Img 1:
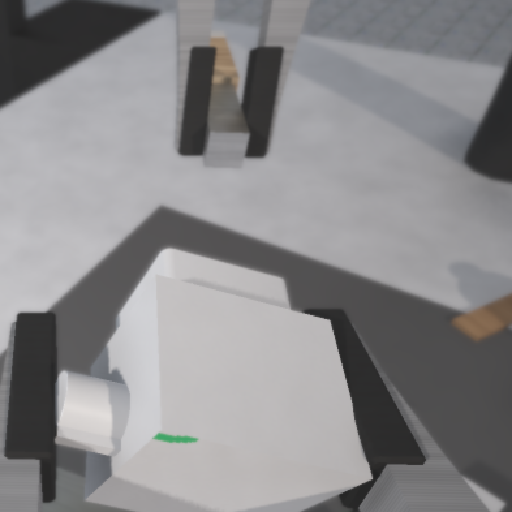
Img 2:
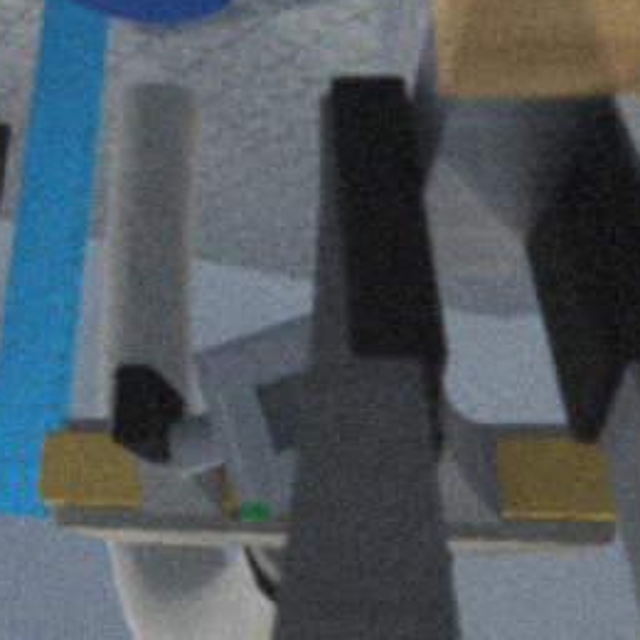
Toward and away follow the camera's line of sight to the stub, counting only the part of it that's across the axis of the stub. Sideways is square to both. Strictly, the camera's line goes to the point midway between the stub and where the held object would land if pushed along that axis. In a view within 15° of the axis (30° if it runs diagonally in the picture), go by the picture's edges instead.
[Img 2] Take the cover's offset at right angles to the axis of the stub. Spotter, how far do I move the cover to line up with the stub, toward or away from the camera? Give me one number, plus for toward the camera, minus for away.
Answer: -6.5 mm

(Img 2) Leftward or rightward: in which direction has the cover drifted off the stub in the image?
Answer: Leftward

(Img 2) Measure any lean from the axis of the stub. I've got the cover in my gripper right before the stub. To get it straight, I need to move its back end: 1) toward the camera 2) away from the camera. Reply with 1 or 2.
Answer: 1
